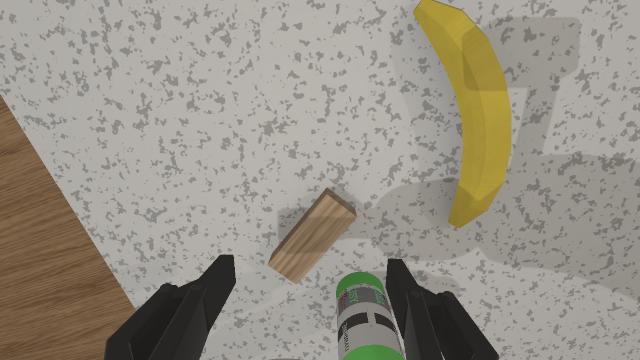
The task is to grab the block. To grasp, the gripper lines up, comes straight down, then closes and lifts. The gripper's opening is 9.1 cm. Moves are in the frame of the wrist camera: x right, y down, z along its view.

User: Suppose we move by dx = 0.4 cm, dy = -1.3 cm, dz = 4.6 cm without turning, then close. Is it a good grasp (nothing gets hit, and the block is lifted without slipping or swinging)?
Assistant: Yes.

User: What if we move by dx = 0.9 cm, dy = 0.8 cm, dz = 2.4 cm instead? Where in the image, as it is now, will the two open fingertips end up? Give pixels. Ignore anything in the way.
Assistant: (259, 268) and (391, 272)

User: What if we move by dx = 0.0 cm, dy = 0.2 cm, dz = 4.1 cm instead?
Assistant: (252, 252) and (372, 255)

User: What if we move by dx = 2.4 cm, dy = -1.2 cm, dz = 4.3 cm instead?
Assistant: (284, 234) and (403, 236)

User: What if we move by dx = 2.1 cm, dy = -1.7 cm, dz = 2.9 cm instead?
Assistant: (276, 230) and (405, 233)
